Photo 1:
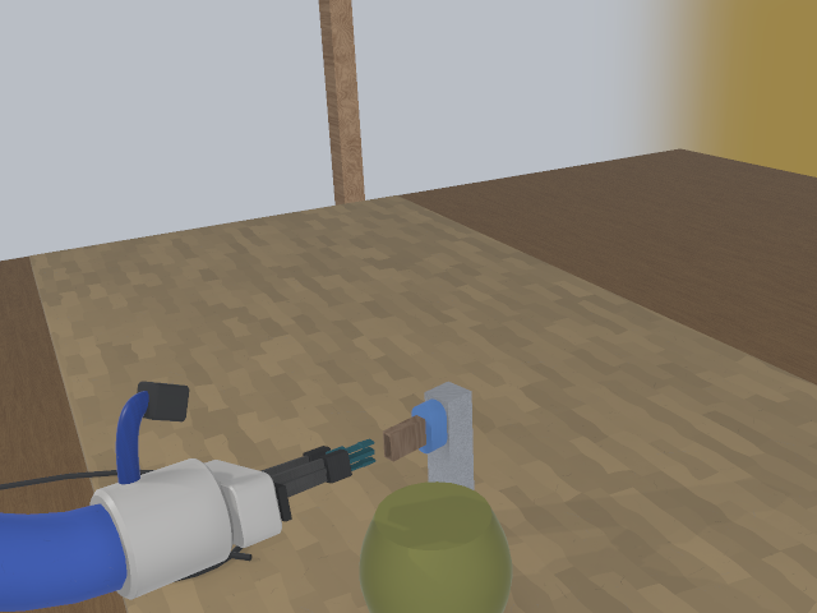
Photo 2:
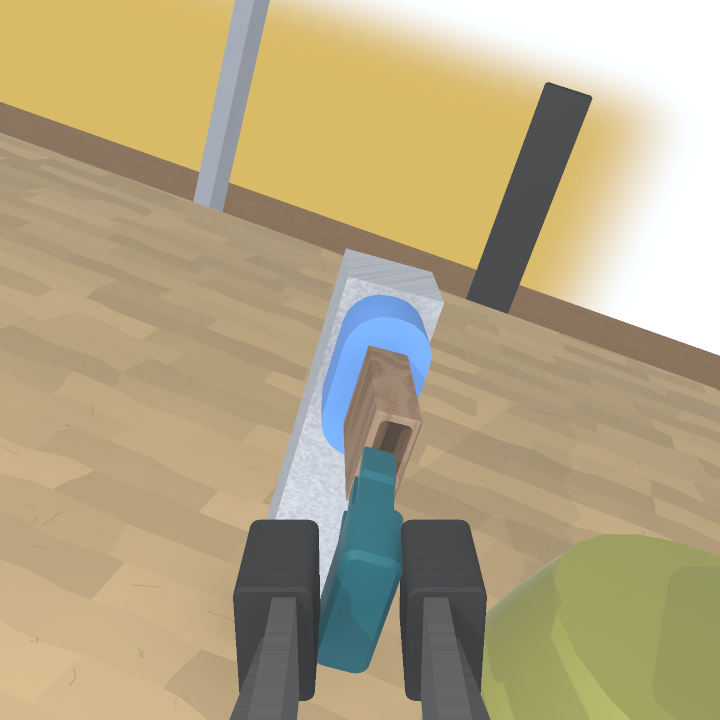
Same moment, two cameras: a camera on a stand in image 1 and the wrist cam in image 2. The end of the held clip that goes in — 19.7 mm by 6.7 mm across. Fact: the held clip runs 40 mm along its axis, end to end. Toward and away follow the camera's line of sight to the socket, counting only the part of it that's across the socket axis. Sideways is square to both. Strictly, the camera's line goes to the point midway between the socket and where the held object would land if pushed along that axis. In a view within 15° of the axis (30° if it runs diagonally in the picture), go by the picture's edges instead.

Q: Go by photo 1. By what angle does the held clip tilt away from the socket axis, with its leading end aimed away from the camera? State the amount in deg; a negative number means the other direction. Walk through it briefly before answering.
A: Leading end at (372, 450)
20 mm back along its center line: (351, 458)
If it were straight, that would be at (352, 460)
The difference has a component of 1.1 px further from the camera
At about 0.67 px/mm, that's 1.1 / 0.67 = 1.6 mm
Its tail end leans asin(1.6 / 20) = 5° that way, so its leading end points nearer to the camera
So: -5

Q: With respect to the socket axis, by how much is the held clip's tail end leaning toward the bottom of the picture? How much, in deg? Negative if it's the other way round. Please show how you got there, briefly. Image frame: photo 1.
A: Leading end at (372, 450)
20 mm back along its center line: (351, 458)
If it were straight, that would be at (352, 460)
The difference has a component of 1.8 px toward the top of the picture
At about 1.32 px/mm, that's 1.8 / 1.32 = 1.4 mm
Its tail end leans asin(1.4 / 20) = 4° that way, so its leading end points toward the bottom of the picture
So: -4

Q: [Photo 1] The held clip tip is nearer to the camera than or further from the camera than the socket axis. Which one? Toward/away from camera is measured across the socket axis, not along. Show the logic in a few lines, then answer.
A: Photo 1: leading end at (372, 450), socket at (387, 446)
Photo 2: leading end at (368, 486), socket at (383, 462)
Let g be the gap along the axis, d the offset away from photo 1's camera, and s the offset downward in photo 1
s ≈ -2.7 mm
In photo 1 it looks 11.6 mm out along the axis: 0.84 g + 0.55 d = 11.6
In photo 2 it looks -3.7 mm across the axis (right is positive): -0.97 d + 0.24 s = -3.7
Solving: g = 11.7 mm, d = 3.1 mm
So: further

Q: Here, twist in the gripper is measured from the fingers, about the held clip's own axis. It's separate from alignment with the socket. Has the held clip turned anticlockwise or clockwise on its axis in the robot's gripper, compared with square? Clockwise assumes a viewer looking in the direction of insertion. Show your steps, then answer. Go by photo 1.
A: Across its leading end, its midline runs from (371, 440) to (373, 460)
Square in the fingers, that would run from (370, 439) to (375, 460)
So it's rolled about 15° clockwise
So: clockwise

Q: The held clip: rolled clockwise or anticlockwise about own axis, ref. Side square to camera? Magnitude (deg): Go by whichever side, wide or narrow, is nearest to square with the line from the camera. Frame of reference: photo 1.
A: clockwise, 33°
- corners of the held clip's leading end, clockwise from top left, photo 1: (369, 438), (374, 441), (375, 461), (371, 458)
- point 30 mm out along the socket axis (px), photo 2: (394, 547)
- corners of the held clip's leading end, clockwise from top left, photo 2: (364, 445), (396, 454), (372, 526), (341, 517)
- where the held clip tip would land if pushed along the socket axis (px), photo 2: (366, 457)
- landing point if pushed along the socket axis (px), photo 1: (384, 444)

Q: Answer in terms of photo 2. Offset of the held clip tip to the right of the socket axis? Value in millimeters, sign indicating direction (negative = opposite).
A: -3.7

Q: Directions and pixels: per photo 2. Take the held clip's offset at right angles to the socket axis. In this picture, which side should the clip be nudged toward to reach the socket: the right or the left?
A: It should be nudged toward the right.

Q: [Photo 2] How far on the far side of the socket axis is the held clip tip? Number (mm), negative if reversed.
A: -1.9

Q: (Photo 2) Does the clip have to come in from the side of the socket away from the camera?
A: No
